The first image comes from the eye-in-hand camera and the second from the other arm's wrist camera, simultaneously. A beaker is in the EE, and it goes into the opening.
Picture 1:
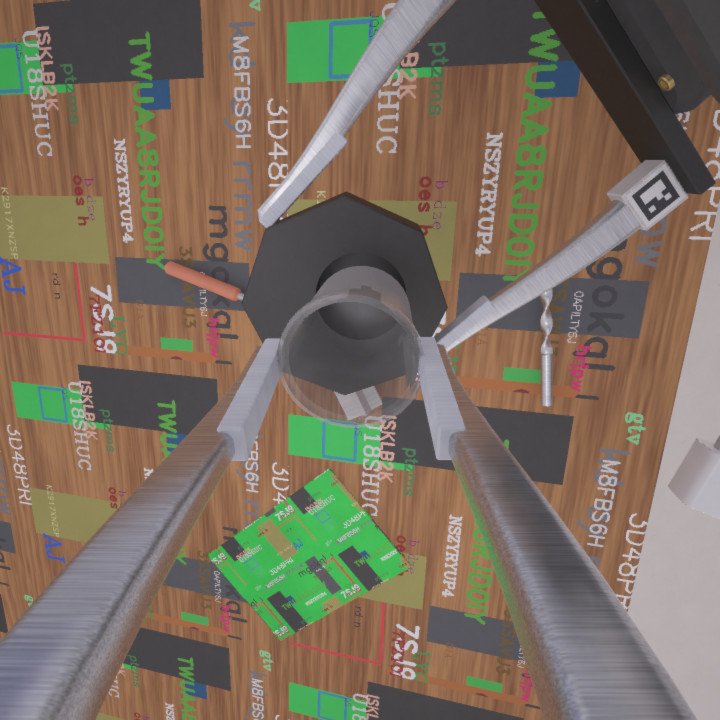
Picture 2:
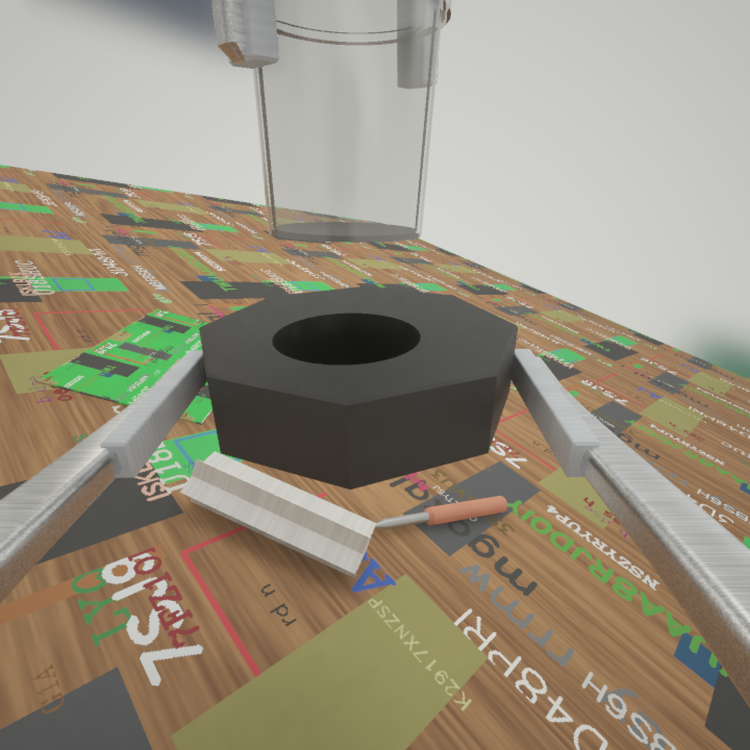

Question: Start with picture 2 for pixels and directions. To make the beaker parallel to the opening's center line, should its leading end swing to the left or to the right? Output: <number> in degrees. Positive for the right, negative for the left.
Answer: +2
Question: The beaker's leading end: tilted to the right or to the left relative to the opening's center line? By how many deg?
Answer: 2° left
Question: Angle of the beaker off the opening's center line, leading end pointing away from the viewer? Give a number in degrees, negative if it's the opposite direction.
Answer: -2
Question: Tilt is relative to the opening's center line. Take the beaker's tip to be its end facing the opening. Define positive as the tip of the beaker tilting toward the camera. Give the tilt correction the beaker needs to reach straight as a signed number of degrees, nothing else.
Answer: -2
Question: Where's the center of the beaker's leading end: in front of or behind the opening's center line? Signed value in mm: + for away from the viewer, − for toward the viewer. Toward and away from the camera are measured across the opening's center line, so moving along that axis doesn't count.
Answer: -2.2
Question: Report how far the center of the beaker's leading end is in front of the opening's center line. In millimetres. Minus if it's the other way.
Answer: +2.2
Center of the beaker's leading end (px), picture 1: [361, 313]
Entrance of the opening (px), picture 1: [360, 298]
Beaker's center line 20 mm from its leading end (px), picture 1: [356, 336]
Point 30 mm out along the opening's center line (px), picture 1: [358, 326]
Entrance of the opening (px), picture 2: [346, 335]
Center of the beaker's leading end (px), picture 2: [345, 233]
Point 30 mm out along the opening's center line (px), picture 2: [341, 199]
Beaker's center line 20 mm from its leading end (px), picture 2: [345, 124]
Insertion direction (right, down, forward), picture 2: [0.01, 0.90, 0.43]
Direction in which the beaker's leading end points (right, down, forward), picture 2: [-0.02, 0.92, 0.39]
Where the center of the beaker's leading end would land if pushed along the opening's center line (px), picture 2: [349, 338]
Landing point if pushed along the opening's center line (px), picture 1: [363, 292]
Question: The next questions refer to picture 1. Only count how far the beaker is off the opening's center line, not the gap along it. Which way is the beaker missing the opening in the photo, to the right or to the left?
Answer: It's missing it to the right.
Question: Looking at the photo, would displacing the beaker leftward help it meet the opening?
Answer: Yes
